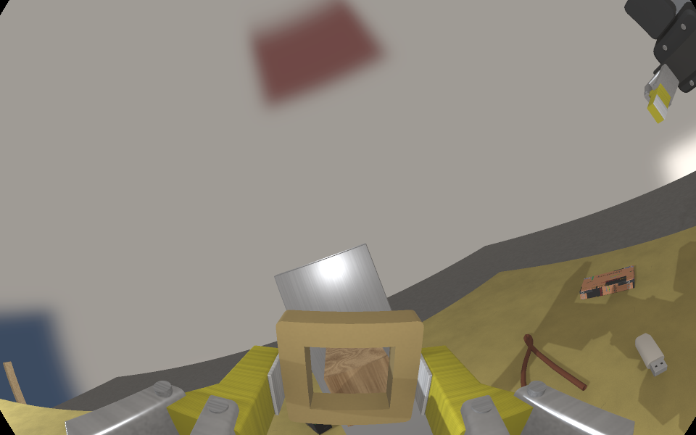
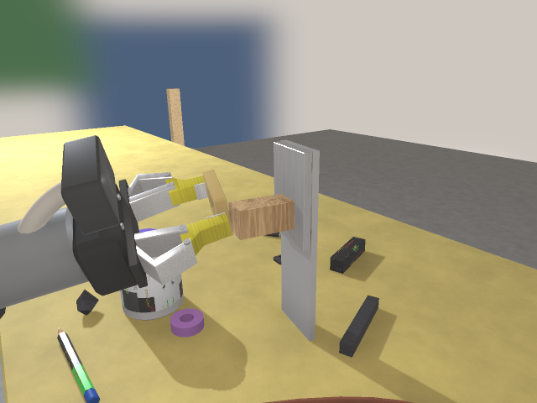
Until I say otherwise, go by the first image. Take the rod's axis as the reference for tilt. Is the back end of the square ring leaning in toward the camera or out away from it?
away

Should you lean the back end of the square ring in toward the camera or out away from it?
toward

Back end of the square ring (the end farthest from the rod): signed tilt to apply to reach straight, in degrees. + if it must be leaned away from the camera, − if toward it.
-11°

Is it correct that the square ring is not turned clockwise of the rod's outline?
No

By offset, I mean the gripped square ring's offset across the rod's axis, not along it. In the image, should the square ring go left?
No

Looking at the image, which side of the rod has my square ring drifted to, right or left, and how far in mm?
Left, 3.5 mm

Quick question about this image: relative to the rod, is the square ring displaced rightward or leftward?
It's displaced leftward.

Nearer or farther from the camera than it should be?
nearer

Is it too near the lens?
Yes

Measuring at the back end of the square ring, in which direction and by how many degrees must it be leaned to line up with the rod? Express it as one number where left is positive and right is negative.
-6°

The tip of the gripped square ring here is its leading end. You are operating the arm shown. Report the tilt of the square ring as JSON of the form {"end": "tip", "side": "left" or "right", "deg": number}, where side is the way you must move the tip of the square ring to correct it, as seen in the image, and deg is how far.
{"end": "tip", "side": "left", "deg": 6}
